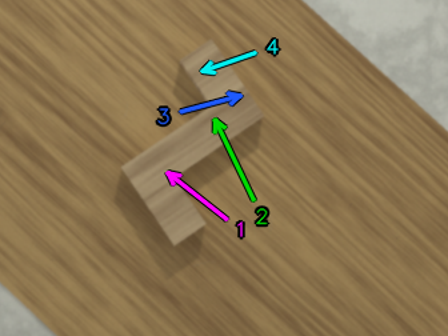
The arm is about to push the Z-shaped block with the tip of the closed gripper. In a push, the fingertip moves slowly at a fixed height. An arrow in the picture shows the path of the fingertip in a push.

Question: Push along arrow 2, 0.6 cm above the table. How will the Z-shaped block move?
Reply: It slides, and turns counterclockwise by about 15° (seen from above).
